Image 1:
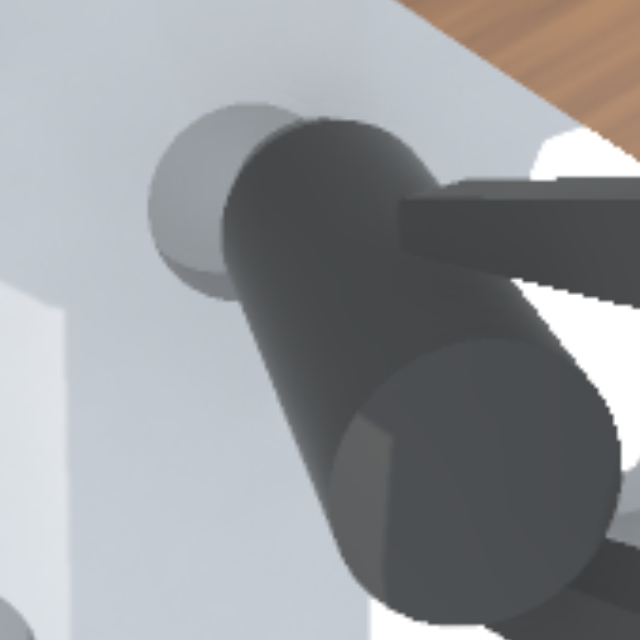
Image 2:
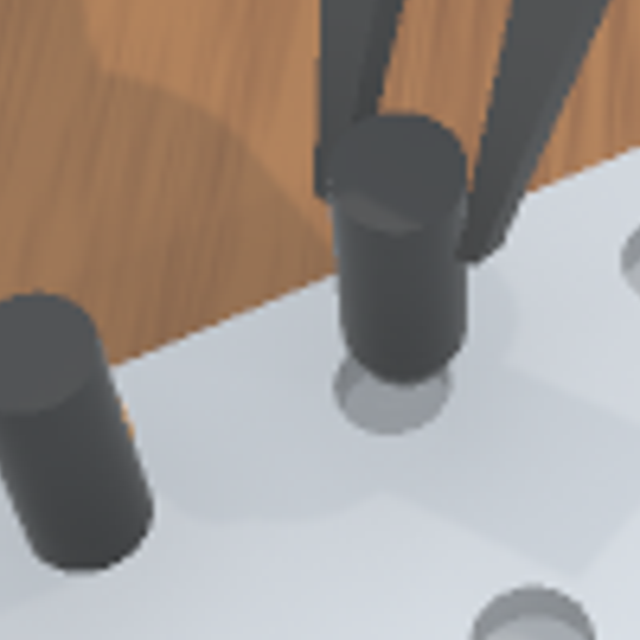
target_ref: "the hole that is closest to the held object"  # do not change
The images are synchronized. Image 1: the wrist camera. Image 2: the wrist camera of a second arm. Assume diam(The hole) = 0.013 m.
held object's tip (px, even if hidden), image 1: [309, 189]
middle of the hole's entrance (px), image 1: [247, 202]
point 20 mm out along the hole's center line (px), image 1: [326, 285]
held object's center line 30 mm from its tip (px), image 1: [423, 388]
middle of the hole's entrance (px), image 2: [392, 383]
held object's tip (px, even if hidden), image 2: [405, 350]
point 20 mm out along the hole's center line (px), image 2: [376, 283]
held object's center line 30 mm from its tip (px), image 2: [400, 220]
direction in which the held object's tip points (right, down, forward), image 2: [-0.06, 0.49, 0.87]
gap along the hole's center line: 1 mm
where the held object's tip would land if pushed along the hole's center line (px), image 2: [406, 354]
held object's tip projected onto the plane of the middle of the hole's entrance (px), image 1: [306, 187]
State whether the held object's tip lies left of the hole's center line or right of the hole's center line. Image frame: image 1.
right
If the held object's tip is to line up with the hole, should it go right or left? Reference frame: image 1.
left
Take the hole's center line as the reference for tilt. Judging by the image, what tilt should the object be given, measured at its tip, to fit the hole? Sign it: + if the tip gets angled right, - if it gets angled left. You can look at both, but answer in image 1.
-3°
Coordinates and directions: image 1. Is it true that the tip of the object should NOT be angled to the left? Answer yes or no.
no
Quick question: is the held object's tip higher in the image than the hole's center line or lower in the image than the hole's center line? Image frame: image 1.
higher
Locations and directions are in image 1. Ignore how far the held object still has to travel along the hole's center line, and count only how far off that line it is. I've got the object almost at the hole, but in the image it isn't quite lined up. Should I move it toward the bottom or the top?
bottom
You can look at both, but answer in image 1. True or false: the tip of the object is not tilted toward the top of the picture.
False
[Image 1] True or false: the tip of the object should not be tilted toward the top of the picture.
True
